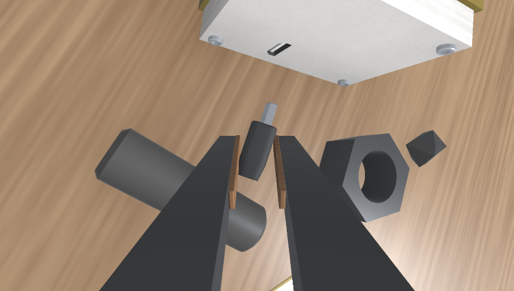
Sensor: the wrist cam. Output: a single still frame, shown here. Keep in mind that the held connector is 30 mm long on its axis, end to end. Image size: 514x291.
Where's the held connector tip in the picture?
(271,107)
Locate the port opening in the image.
(277,49)
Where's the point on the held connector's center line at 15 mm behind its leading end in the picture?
(259,142)
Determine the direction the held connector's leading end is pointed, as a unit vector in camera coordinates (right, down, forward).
[0.31, -0.94, 0.13]
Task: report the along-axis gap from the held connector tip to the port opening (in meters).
0.025
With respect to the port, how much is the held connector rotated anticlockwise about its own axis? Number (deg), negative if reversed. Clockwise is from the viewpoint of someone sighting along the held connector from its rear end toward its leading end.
26
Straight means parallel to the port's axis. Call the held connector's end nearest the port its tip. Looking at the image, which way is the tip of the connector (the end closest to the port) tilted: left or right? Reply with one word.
right
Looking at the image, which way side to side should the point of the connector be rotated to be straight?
Left
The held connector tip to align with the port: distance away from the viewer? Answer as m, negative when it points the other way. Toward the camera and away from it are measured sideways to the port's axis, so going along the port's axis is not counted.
0.001
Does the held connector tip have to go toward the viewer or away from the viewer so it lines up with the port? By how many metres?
0.001 m away
